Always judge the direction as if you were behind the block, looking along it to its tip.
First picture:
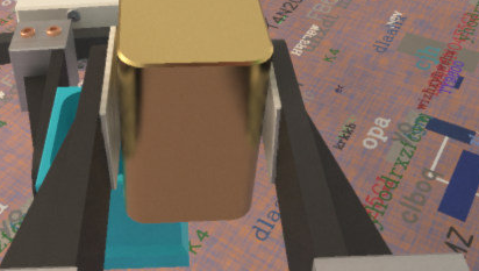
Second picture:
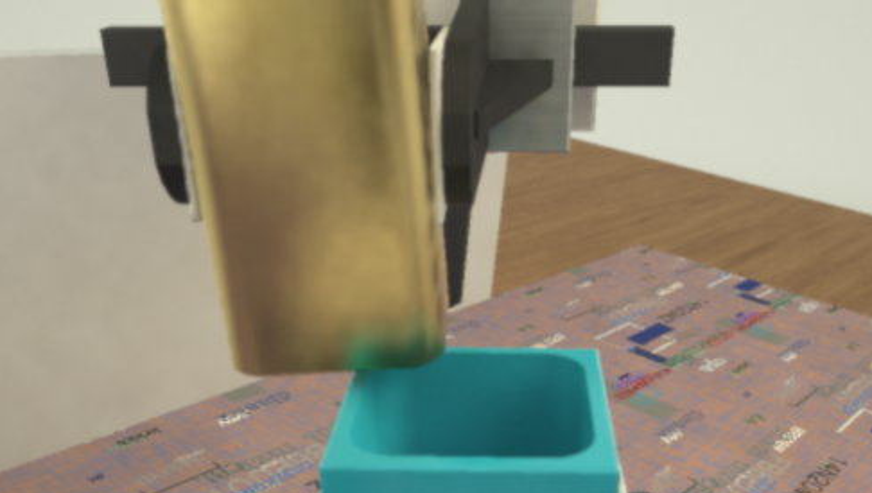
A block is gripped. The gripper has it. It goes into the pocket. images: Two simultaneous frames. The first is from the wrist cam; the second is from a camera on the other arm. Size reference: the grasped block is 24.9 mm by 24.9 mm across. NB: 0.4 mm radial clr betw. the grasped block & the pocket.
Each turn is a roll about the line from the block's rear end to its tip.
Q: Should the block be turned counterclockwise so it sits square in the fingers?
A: no
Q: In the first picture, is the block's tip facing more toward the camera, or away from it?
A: away
